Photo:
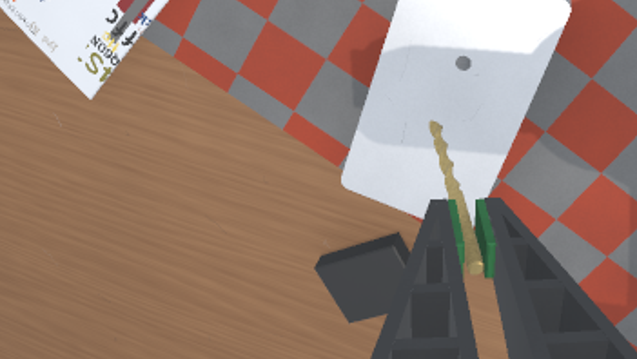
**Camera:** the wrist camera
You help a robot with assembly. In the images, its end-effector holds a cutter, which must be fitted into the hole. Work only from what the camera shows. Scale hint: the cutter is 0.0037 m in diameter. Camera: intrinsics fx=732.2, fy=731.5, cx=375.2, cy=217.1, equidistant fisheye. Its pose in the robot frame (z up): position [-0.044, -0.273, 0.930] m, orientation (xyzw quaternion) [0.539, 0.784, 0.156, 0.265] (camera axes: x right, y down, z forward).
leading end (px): [435, 124]
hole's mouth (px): [463, 63]
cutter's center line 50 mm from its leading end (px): [467, 237]
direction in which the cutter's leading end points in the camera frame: [-0.08, -0.60, 0.79]
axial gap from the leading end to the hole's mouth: 8.8 mm
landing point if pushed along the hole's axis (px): [440, 111]
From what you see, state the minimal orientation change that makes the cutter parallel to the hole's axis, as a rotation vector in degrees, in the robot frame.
[19, 1, 0]
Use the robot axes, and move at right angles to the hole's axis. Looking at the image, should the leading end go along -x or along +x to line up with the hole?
-x
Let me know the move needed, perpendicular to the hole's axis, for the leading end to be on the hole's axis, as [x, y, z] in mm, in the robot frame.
[-16.6, 1.1, 0.0]
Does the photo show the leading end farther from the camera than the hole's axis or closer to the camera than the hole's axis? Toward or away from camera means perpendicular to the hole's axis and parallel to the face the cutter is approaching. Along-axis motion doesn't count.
farther
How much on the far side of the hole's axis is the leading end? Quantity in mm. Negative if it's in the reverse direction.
16.6
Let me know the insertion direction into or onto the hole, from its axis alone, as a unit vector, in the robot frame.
[0.00, 0.00, -1.00]
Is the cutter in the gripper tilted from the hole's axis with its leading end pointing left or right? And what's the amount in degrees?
left, 19°
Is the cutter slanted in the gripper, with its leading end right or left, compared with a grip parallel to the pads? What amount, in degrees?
left, 4°
